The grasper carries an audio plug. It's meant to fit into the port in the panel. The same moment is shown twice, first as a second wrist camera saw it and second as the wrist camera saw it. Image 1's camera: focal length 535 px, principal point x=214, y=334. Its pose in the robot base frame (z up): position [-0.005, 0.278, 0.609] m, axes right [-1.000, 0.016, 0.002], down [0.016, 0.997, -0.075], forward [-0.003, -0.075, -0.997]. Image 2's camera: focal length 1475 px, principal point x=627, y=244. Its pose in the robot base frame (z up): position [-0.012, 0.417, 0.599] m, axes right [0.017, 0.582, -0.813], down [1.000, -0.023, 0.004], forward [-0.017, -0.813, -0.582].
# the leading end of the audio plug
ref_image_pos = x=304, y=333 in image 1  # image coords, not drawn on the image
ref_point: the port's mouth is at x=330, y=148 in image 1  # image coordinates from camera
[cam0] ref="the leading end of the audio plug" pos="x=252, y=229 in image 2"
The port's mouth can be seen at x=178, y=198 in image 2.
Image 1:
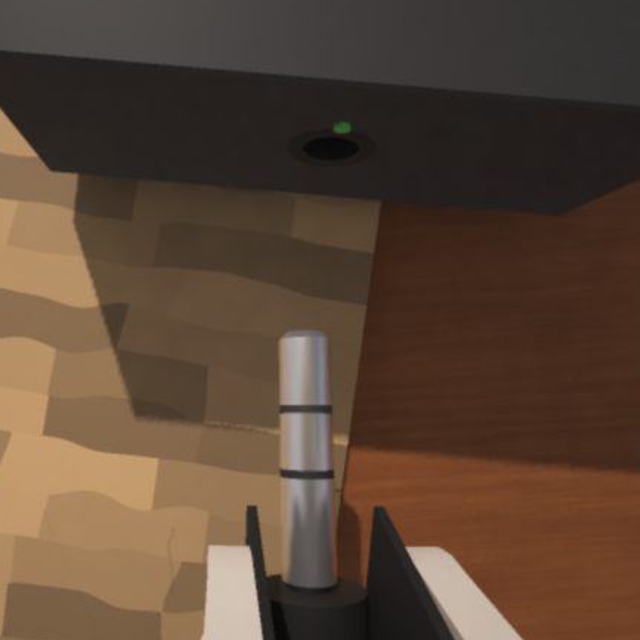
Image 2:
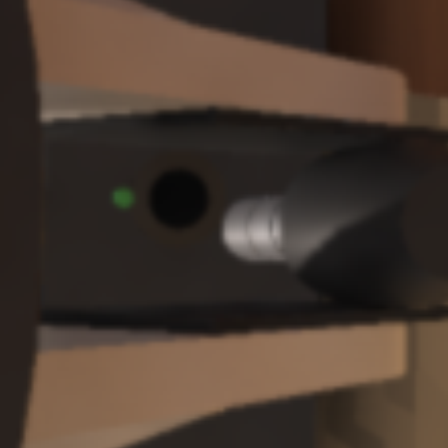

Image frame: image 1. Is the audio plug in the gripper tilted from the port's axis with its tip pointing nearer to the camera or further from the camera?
further

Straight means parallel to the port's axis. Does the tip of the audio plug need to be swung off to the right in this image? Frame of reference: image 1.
Yes.

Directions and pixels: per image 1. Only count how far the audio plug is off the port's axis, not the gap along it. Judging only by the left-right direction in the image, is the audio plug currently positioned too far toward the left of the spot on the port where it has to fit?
Yes

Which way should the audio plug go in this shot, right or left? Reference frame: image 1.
It should go right.

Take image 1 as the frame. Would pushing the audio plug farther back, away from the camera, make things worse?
No
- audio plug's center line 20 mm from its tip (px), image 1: x=307, y=498
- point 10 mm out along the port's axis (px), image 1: x=324, y=224
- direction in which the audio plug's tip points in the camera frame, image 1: [0.01, -0.99, 0.17]
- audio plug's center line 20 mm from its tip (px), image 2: x=315, y=227
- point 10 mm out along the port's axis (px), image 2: x=209, y=203
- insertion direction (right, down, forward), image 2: [-0.58, -0.08, 0.81]
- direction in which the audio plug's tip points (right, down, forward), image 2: [-0.51, 0.00, 0.86]
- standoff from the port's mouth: 0.0243 m
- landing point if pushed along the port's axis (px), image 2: x=172, y=213
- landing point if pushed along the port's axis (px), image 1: x=318, y=145
